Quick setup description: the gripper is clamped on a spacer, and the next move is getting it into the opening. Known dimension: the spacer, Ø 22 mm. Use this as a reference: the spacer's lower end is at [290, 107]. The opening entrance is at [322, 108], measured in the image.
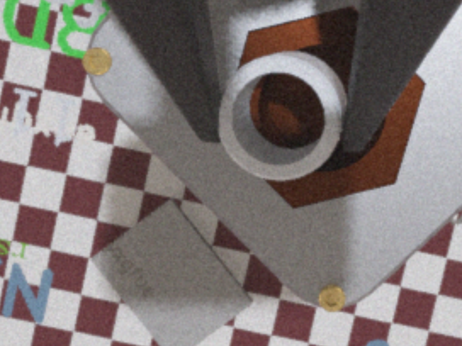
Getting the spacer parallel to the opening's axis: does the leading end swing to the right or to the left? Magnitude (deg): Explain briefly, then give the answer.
Leading end at [290, 107]
10 mm back along its center line: [283, 114]
If it were straight, that would be at [288, 113]
The difference has a component of 5.4 px to the left
At about 5.52 px/mm, that's 5.4 / 5.52 = 1.0 mm
Its back end leans asin(1.0 / 10) = 6° that way, so its leading end points to the right
Answer: 6 degrees left

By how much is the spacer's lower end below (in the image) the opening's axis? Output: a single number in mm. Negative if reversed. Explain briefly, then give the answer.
Leading end at [290, 107], opening at [322, 108]
Gap along the axis ≈ 1.2 mm
Pushed straight in, it lands at [291, 106]
Its miss has a component of 1.9 px toward the top of the picture
Scale that way ≈ 5.05 px/mm
Offset = 1.9 / 5.05 = 0.4 mm
Answer: -0.4
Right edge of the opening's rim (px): [386, 108]
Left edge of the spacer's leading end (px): [235, 107]
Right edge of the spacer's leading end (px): [347, 108]
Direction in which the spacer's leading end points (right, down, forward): [0.07, -0.08, 0.99]
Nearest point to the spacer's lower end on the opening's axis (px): [322, 109]
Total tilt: 6 degrees
